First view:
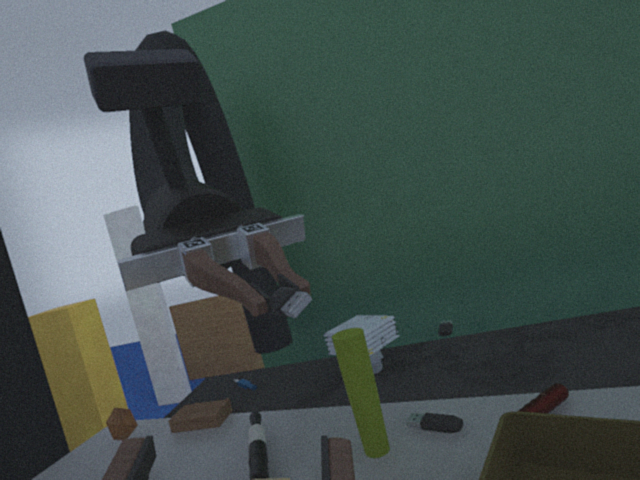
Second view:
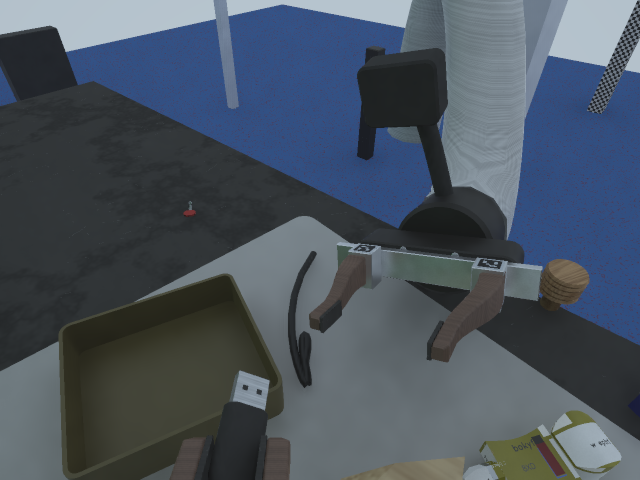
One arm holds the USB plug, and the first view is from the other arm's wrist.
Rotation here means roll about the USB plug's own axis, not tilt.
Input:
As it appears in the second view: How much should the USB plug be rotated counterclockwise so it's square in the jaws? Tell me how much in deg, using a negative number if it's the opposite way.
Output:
28.7
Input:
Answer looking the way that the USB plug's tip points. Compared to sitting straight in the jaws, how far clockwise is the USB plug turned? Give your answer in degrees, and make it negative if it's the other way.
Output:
28.7
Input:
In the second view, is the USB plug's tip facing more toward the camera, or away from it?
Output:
Away
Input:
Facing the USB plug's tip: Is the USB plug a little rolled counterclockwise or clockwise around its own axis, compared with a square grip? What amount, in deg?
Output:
28.7° counterclockwise
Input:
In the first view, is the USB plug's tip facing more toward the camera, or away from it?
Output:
Toward
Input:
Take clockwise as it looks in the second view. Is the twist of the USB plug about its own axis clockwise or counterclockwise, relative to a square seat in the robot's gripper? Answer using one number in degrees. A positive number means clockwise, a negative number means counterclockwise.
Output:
28.7
